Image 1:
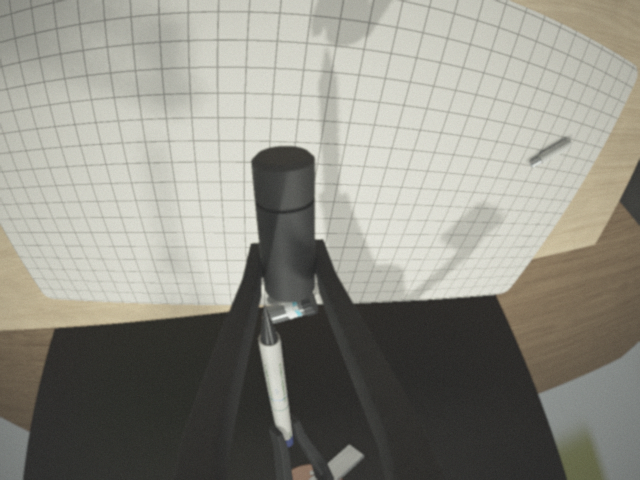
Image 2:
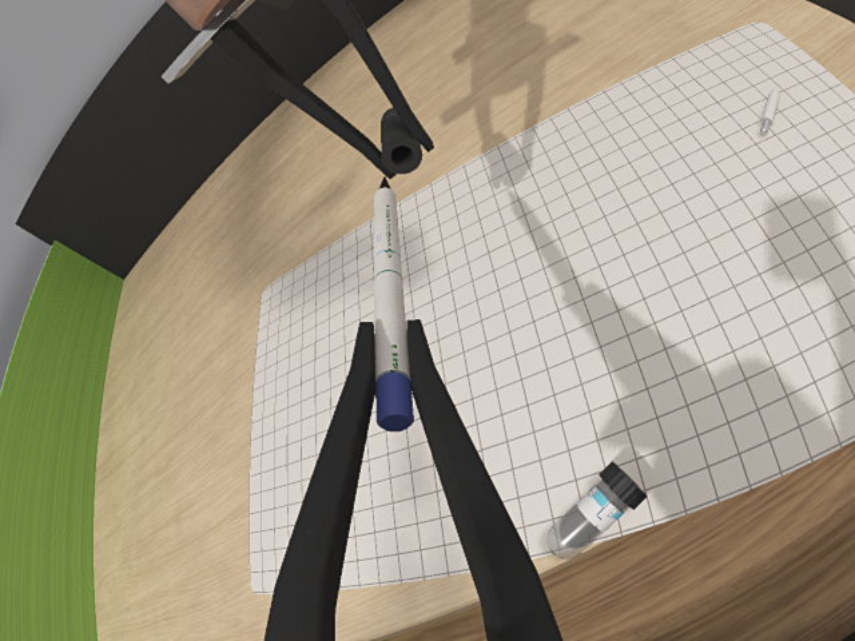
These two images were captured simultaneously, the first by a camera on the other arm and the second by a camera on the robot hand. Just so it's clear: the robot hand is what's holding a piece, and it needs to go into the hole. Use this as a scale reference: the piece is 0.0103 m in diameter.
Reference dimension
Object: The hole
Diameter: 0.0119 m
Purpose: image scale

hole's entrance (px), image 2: x=401, y=156
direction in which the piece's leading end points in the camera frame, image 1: [0.01, -0.82, -0.57]

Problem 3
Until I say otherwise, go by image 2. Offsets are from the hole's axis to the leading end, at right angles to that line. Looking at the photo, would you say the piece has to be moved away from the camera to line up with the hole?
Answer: No
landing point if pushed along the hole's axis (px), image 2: x=384, y=168
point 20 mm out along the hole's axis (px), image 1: x=291, y=317
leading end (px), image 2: x=384, y=177
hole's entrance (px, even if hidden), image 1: x=289, y=284
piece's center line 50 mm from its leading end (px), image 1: x=274, y=370
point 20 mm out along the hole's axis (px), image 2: x=403, y=171
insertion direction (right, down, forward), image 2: [-0.09, -0.68, 0.73]

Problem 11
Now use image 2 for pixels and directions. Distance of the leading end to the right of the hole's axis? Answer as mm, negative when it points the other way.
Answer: -9.7

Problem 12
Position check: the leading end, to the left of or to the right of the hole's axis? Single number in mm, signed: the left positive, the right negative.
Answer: 9.7
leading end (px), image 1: x=264, y=305
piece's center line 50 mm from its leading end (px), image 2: x=386, y=227
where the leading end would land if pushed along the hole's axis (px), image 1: x=262, y=286
